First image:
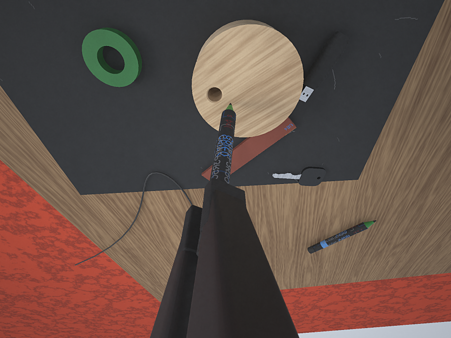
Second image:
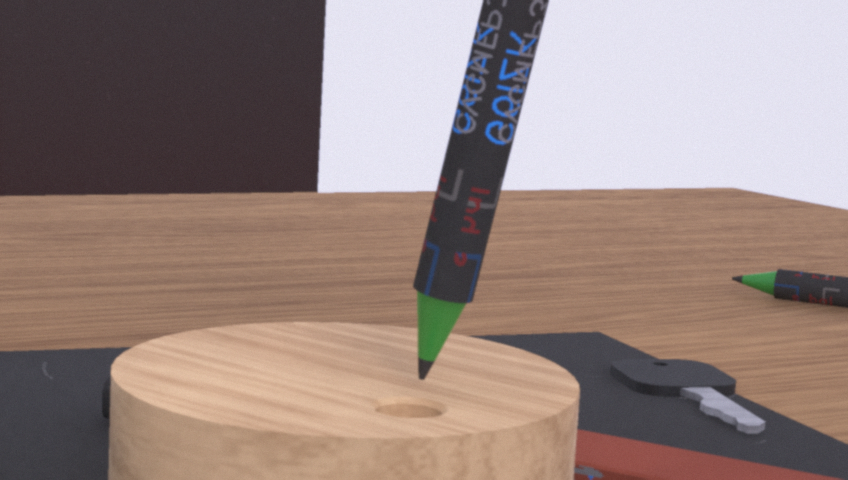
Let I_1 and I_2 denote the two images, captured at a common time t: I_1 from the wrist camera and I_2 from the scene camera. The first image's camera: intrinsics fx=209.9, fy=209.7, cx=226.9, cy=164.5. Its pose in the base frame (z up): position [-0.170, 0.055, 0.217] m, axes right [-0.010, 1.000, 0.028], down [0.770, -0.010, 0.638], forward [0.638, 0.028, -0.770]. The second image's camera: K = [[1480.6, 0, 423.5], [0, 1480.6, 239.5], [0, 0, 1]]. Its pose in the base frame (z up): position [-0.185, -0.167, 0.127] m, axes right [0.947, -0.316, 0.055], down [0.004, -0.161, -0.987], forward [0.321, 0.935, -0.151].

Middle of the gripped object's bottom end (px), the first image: [230, 103]
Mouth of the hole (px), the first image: [214, 95]
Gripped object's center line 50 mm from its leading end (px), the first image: [224, 149]
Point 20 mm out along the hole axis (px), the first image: [214, 106]
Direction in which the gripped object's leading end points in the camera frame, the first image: [0.09, -0.74, 0.66]
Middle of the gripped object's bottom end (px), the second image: [421, 379]
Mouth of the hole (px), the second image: [408, 407]
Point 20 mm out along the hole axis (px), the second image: [415, 284]
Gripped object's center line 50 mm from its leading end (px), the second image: [493, 90]
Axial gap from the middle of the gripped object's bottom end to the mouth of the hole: 1.5 mm
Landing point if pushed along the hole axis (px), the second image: [420, 387]
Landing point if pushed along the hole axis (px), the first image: [230, 102]
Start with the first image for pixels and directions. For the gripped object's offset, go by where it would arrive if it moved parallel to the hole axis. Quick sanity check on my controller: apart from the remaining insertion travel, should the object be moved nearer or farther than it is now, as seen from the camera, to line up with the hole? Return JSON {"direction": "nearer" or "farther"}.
{"direction": "nearer"}
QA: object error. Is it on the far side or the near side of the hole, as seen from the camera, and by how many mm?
Far side, 6.2 mm
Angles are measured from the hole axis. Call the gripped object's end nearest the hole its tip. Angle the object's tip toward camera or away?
away
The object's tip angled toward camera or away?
toward
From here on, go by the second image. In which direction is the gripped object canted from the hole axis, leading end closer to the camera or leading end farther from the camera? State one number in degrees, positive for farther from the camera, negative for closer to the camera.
3.4
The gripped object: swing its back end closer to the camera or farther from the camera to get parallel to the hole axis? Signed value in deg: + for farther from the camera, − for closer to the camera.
3.4
